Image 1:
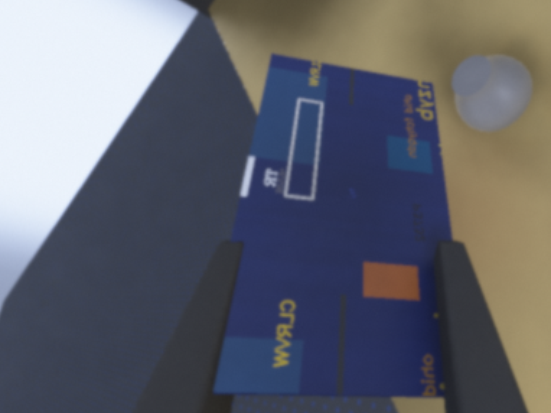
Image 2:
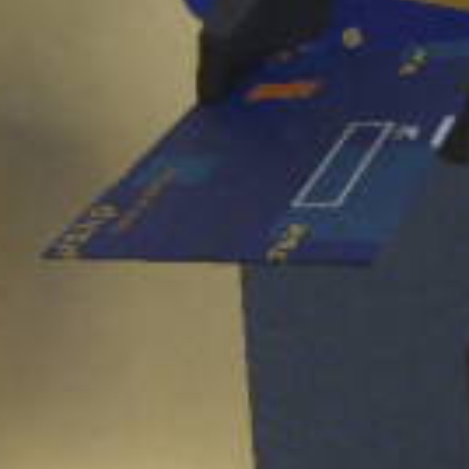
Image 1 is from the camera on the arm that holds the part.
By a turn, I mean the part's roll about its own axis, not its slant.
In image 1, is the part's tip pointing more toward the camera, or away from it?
away

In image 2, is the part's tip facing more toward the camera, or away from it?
toward

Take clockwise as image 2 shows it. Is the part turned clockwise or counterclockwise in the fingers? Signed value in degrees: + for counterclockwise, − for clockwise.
+15.8

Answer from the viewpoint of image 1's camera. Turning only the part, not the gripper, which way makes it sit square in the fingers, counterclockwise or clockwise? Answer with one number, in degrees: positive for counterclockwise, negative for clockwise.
+15.8

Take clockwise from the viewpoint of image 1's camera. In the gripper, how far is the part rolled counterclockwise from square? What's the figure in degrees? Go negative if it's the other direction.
-15.8
